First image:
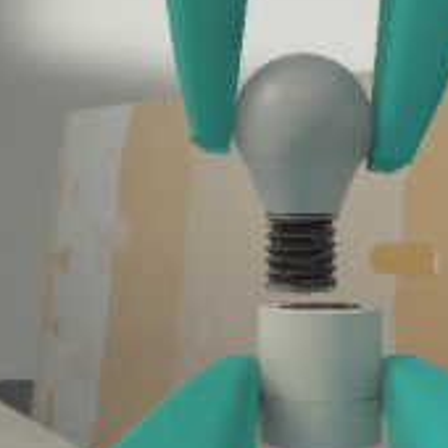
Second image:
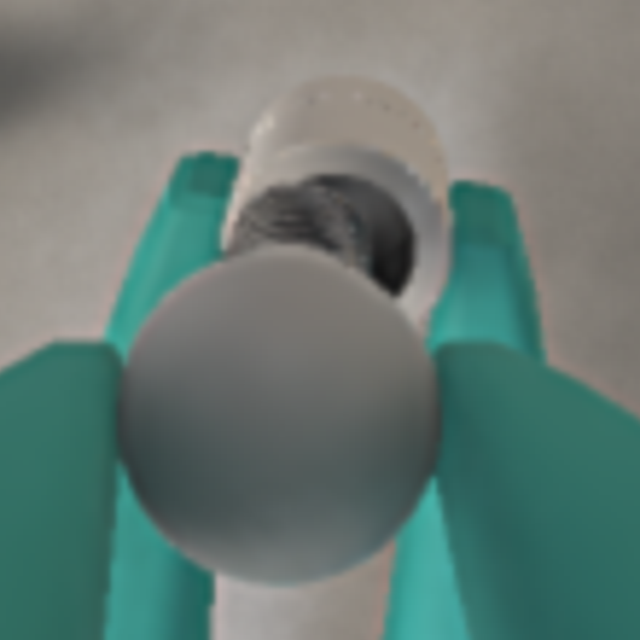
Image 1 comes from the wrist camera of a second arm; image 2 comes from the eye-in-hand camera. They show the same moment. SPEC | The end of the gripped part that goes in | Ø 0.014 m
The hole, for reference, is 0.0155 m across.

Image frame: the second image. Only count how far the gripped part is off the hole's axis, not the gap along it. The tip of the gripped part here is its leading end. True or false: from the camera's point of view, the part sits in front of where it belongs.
True
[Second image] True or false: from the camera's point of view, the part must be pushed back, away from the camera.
True
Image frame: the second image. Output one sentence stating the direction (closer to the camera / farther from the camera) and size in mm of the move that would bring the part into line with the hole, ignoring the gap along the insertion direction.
Move it 1.2 mm farther from the camera.
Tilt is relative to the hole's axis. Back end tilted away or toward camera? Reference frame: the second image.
away
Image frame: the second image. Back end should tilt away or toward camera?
toward
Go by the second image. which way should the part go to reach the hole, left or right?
right
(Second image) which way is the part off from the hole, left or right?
left
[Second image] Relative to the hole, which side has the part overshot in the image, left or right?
Left
